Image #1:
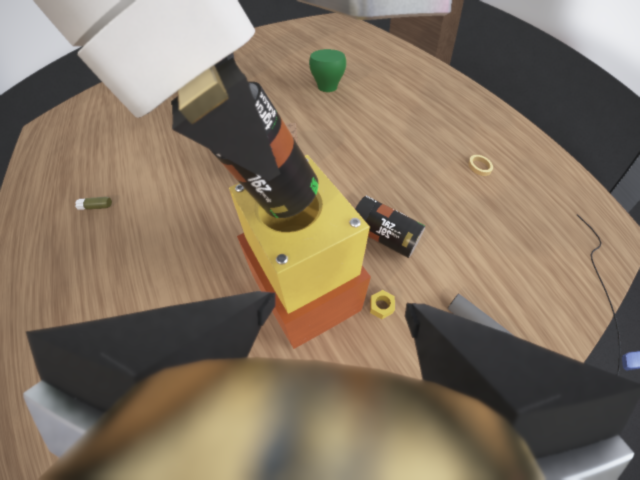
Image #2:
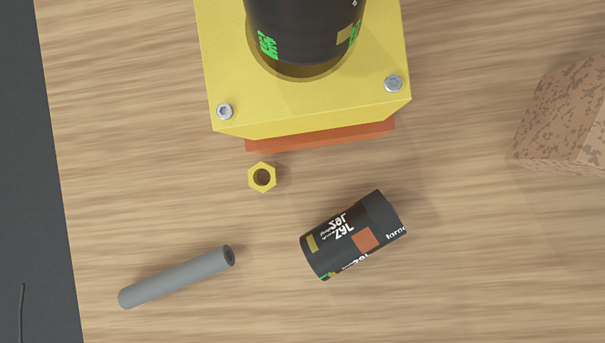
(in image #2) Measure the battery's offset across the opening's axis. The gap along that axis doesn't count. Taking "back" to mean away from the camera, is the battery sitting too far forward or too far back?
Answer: too far forward
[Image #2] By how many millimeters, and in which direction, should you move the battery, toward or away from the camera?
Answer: 2.6 mm away from the camera
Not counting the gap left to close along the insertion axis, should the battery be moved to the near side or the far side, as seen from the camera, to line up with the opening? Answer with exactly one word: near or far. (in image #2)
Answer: far
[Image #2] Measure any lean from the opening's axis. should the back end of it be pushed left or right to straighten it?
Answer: left
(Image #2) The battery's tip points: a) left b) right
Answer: a
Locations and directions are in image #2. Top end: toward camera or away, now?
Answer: away
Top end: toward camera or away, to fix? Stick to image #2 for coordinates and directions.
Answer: toward
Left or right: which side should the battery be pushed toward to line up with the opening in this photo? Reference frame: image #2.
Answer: left
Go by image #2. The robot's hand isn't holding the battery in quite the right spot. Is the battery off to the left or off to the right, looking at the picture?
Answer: It's off to the right.
